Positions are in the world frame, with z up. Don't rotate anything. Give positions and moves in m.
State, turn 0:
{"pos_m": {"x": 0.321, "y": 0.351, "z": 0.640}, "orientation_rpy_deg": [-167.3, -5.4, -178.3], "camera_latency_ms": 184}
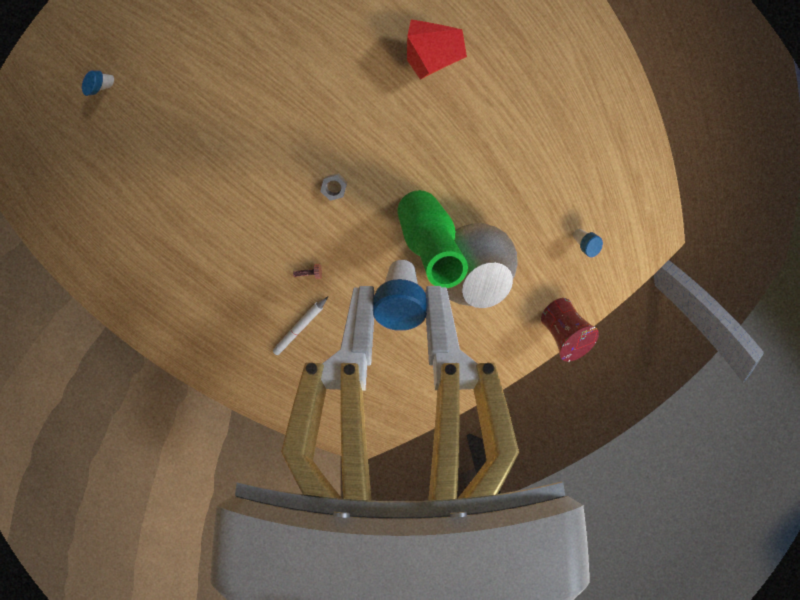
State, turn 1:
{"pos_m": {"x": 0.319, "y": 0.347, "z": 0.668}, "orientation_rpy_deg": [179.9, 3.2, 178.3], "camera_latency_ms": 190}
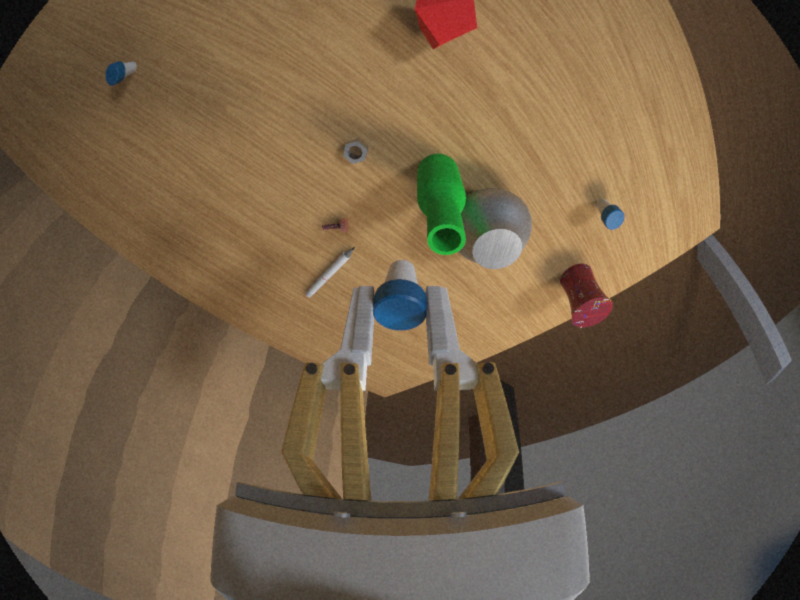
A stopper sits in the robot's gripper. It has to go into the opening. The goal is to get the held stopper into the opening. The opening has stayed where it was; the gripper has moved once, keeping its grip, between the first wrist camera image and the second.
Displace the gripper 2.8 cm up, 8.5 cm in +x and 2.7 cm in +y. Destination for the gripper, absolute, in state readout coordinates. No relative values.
{"x": 0.404, "y": 0.374, "z": 0.696}
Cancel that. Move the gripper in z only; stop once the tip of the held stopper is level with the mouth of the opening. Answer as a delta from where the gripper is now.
{"x": 0.000, "y": 0.000, "z": -0.030}
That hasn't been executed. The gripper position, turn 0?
{"x": 0.321, "y": 0.351, "z": 0.640}
